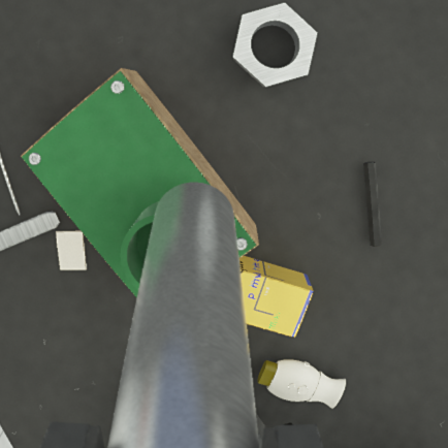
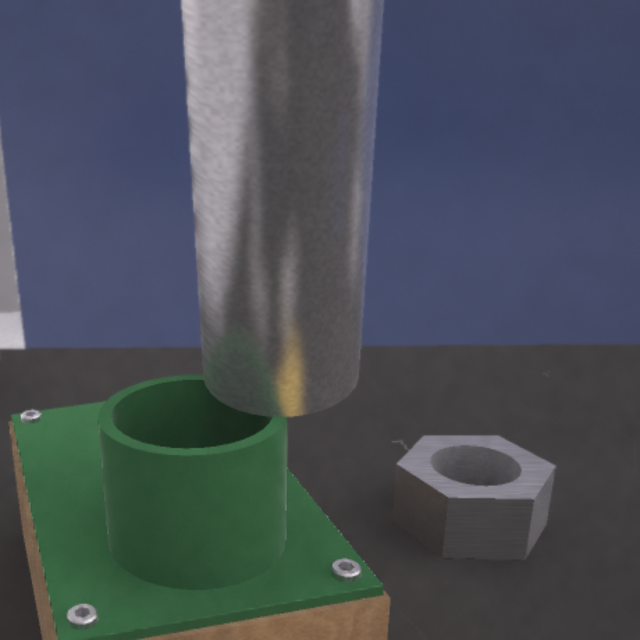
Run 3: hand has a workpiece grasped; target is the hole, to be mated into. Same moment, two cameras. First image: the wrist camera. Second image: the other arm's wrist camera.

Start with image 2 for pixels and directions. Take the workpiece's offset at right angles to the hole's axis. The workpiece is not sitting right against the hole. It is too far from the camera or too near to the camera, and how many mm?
Too far from the camera, by 13 mm.
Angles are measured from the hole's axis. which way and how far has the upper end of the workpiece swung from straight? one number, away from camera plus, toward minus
-11°
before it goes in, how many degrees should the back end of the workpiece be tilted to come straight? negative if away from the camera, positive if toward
-11°
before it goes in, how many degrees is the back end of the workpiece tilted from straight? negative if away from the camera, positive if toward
+11°
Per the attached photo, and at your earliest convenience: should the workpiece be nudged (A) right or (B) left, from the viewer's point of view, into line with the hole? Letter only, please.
B
